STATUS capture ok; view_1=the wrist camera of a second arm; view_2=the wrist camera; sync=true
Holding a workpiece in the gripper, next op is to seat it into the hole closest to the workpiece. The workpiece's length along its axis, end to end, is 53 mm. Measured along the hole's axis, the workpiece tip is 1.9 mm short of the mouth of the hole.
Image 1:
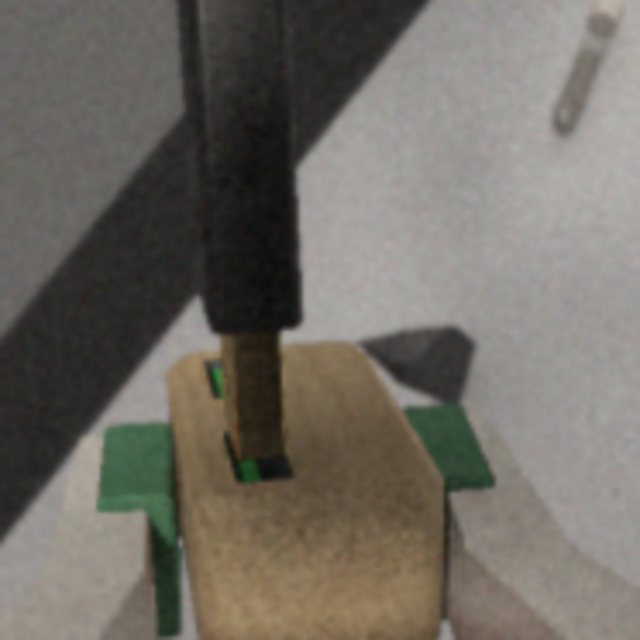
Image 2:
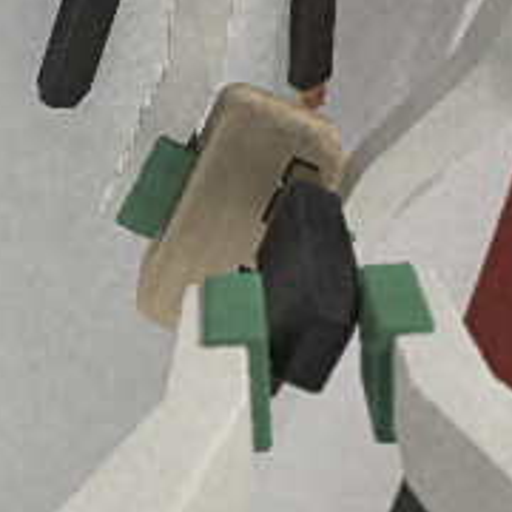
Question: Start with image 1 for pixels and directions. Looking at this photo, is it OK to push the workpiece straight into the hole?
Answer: Yes. It's lined up and straight, so slide it straight in.

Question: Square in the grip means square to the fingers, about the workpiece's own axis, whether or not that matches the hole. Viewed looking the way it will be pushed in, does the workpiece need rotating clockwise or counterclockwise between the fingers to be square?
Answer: counterclockwise

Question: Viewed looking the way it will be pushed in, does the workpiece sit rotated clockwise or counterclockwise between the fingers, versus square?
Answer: clockwise

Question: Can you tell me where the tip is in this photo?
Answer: [254, 434]

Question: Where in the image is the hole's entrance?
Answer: [257, 453]

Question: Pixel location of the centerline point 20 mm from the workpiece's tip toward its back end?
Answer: [242, 221]

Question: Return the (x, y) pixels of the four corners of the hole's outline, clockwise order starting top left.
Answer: [221, 430], [276, 425], [295, 478], [235, 484]

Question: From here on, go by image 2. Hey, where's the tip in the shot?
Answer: [292, 199]

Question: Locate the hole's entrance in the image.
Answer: [290, 194]

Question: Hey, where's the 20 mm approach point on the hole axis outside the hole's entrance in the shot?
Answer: [298, 242]

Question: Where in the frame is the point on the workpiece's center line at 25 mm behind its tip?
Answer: [302, 261]

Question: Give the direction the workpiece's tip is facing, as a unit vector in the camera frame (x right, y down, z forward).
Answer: [0.02, -0.38, 0.92]

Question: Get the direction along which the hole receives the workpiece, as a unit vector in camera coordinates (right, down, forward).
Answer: [0.02, -0.38, 0.92]

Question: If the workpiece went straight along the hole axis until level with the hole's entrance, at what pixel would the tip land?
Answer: [291, 194]

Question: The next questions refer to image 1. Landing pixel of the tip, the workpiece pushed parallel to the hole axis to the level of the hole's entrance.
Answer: [255, 454]
